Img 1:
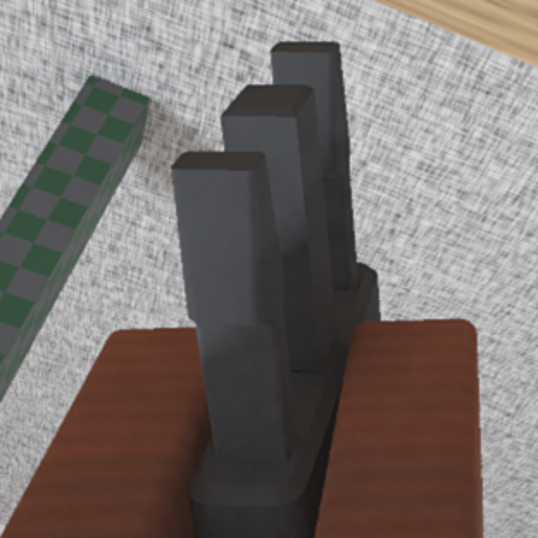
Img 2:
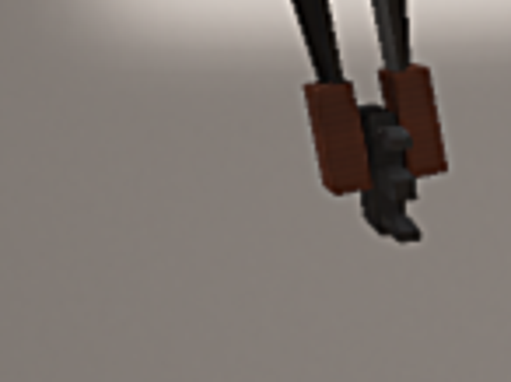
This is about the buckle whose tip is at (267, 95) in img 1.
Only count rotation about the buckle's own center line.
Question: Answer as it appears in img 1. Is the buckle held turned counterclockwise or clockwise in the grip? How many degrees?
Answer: Clockwise, 5°
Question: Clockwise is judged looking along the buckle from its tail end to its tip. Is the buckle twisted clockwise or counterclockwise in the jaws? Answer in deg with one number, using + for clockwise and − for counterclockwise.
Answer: -5
